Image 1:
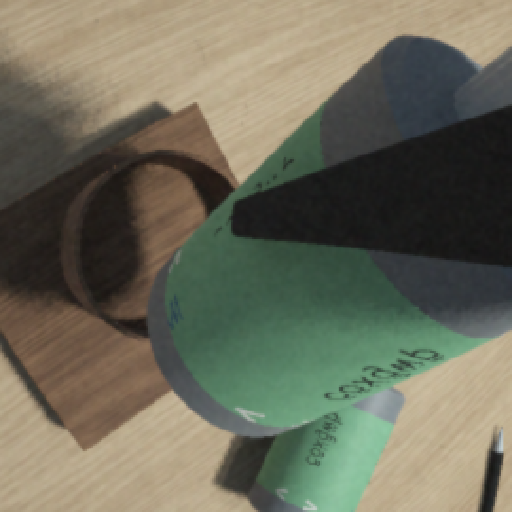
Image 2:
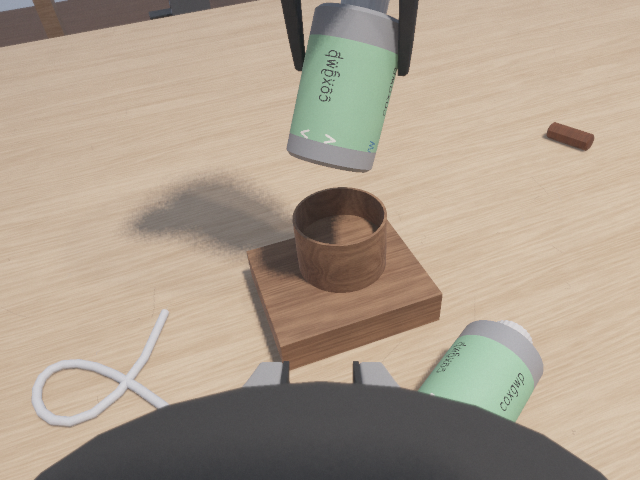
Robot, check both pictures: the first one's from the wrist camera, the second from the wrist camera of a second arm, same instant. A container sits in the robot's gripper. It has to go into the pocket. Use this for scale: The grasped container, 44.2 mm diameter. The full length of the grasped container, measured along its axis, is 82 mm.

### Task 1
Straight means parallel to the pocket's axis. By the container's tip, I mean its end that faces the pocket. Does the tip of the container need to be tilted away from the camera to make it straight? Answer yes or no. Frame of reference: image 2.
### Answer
yes
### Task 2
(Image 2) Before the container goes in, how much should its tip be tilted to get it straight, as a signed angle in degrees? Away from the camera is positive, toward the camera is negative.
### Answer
+26°
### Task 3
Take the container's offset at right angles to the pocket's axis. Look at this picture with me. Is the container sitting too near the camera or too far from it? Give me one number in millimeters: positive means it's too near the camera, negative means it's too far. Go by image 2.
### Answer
+18 mm
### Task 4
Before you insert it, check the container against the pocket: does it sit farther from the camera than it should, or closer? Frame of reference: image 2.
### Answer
Closer
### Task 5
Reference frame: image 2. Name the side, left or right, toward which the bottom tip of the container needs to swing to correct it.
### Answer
right
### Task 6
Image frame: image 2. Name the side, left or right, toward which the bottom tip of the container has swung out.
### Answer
left
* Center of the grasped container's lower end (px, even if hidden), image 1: (238, 337)
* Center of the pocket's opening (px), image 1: (171, 247)
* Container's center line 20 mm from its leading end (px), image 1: (294, 299)
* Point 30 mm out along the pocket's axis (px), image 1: (208, 248)
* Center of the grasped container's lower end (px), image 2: (328, 162)
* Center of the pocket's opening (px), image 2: (339, 214)
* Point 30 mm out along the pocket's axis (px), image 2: (336, 172)
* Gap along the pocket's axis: 48 mm
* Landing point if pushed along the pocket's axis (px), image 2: (333, 234)
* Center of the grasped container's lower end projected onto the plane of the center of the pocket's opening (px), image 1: (171, 312)
